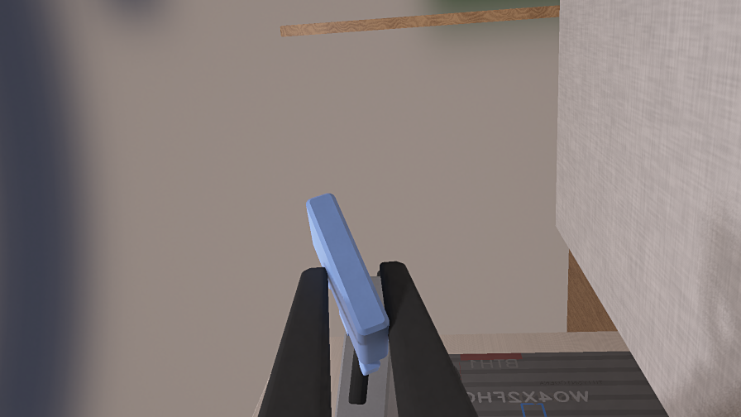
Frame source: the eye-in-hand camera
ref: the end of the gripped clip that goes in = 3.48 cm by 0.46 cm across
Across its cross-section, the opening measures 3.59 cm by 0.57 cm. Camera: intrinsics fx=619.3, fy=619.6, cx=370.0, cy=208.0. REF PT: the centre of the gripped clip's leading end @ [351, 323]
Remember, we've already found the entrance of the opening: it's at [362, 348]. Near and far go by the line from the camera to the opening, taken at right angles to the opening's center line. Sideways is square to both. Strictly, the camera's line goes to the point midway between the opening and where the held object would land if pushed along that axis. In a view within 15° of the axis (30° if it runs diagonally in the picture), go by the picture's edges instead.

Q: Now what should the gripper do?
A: Swing the gripped clip's rear end 8 degrees left and 4 degrees to the far side, pivoting on its leading end. Roll it 27 degrees clockwise, as seen from its rear end. Shift the gripped clip 3 mm to the far side. Then push it straight in.
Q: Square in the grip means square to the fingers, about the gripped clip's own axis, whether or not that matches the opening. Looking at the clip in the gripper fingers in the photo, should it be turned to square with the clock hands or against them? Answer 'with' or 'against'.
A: with
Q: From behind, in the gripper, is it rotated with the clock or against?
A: against
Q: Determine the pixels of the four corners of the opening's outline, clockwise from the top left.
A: [359, 297], [375, 298], [365, 404], [347, 403]
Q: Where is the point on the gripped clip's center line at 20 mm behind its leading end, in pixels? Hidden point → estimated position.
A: [348, 293]
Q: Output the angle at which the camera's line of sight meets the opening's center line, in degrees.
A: 23 degrees
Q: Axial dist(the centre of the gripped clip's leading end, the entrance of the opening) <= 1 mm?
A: No
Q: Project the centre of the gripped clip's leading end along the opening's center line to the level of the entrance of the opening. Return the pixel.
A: [367, 355]
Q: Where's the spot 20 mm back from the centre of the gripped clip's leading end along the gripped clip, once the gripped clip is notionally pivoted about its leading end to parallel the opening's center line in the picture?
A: [336, 293]
